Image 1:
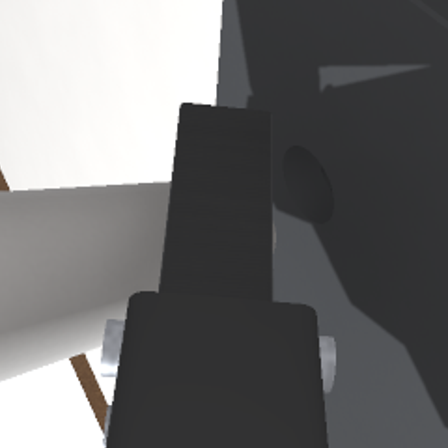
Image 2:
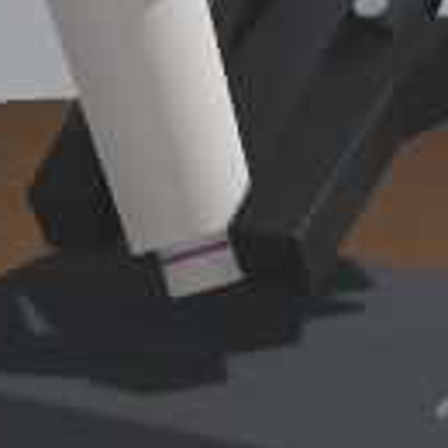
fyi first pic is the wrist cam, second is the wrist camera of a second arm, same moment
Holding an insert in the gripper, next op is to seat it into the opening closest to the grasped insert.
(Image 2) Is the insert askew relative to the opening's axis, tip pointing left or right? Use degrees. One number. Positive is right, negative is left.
+20
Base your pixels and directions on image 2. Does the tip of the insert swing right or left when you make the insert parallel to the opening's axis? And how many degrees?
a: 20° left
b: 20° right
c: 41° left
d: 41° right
a
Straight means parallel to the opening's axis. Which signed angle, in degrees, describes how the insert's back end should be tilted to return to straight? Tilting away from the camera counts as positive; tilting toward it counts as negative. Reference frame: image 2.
-14°
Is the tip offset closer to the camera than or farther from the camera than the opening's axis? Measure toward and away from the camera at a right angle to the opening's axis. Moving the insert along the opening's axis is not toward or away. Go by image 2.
closer
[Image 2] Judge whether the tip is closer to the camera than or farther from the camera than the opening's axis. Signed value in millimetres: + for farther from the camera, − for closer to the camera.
-1
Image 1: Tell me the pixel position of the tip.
[249, 233]
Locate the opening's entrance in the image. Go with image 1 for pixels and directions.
[307, 185]
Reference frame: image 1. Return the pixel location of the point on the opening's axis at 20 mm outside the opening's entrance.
[190, 237]
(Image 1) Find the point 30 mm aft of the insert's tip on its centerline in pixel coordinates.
[77, 268]
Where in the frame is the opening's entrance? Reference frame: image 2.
[172, 353]
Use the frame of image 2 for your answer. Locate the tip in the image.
[210, 286]
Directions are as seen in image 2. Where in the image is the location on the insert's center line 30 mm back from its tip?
[145, 65]
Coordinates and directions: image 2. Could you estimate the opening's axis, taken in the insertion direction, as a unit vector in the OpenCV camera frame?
[-0.05, 0.95, 0.30]
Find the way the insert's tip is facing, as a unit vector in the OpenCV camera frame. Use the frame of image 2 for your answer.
[0.28, 0.96, 0.06]
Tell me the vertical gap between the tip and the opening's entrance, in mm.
10 mm
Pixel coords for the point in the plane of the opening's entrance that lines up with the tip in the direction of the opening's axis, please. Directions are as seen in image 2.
[205, 359]
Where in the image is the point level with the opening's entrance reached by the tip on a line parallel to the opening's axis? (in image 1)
[304, 208]
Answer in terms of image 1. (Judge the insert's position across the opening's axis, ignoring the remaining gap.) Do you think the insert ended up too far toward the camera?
No
